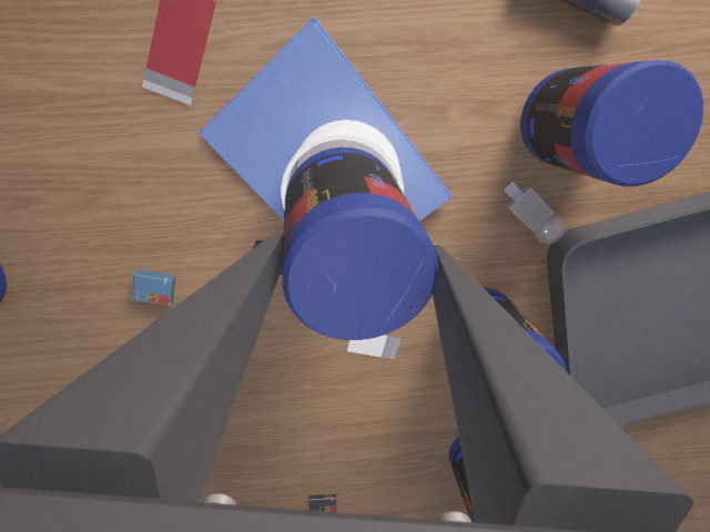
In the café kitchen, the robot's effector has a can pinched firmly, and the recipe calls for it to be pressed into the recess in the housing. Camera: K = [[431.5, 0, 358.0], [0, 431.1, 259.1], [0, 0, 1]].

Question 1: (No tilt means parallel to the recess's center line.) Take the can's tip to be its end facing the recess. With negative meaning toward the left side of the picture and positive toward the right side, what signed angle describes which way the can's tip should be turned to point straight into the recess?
+10.0°
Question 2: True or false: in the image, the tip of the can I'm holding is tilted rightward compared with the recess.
False
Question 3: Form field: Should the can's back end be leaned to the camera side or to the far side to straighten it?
The back end should be leaned 1.8° to the camera side.
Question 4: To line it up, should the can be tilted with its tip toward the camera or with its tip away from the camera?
Tilt it 1.8° with its tip away from the camera.
